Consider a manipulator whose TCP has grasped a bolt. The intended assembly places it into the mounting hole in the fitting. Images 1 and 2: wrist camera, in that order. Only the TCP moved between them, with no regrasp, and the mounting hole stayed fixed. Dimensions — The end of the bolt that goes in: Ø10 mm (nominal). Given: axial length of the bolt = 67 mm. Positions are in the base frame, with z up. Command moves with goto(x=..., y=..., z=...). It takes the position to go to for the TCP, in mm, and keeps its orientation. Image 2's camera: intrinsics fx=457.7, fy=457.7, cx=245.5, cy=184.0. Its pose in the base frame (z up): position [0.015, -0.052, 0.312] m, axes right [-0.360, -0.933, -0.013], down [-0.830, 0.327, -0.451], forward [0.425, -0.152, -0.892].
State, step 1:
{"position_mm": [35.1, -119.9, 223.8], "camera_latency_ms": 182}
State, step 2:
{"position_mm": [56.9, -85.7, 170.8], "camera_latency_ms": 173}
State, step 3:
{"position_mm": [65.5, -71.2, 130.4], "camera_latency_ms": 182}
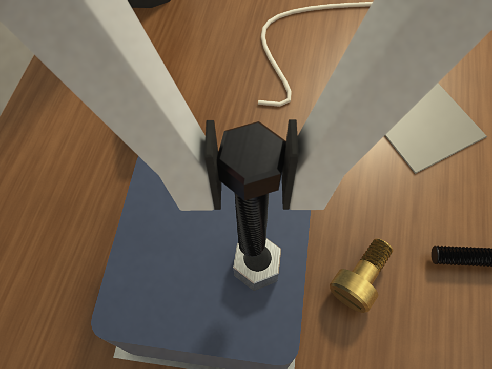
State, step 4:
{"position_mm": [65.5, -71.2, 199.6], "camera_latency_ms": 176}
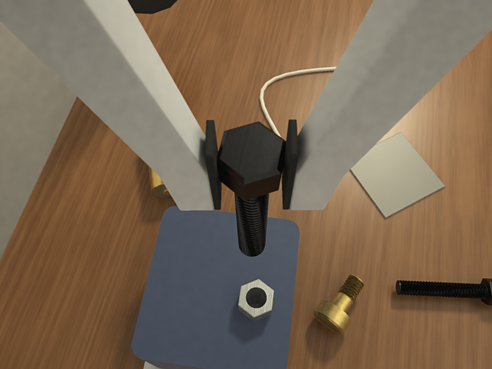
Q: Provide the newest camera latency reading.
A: 176 ms

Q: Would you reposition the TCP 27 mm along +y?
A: goto(x=65.5, y=-44.2, z=199.6)

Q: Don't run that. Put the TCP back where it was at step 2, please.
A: goto(x=56.9, y=-85.7, z=170.8)
